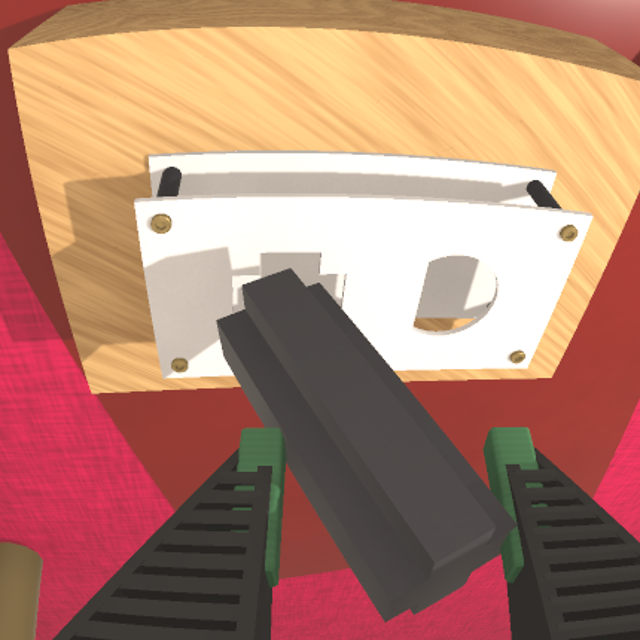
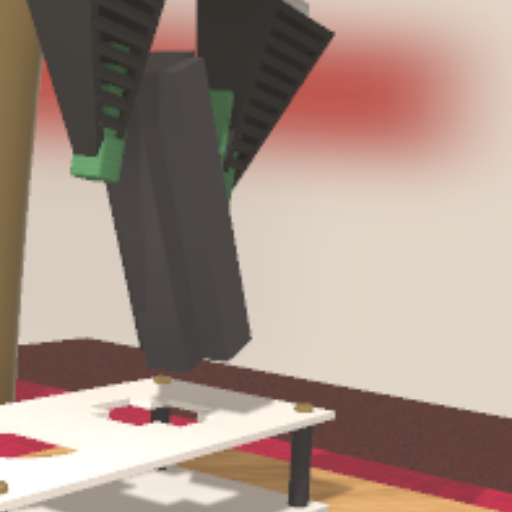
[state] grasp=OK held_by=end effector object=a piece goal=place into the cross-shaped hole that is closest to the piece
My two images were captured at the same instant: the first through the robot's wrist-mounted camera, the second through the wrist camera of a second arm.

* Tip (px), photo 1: (270, 319)
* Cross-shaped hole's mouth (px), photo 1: (288, 297)
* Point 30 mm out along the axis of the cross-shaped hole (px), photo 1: (298, 389)
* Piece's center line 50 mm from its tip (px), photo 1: (397, 499)
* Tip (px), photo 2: (195, 345)
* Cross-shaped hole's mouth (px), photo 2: (153, 411)
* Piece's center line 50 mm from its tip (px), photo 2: (156, 138)
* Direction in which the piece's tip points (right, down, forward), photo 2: [0.14, 0.93, 0.34]
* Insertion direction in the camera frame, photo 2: [-0.06, 1.00, 0.03]
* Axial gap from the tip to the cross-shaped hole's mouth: 15.9 mm
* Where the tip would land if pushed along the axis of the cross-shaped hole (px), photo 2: (191, 413)
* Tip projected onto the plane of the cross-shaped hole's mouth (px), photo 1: (268, 274)
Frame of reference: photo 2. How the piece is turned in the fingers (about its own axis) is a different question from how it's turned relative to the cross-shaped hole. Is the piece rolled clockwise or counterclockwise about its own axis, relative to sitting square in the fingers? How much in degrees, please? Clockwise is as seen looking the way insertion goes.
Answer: Clockwise, 1 degree
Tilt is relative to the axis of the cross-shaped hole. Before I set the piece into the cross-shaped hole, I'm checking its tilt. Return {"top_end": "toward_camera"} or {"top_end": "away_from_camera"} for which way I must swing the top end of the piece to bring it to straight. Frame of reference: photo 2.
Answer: {"top_end": "away_from_camera"}
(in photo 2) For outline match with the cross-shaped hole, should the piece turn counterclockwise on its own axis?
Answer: No
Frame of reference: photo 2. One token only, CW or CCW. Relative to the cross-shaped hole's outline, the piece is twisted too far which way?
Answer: CCW
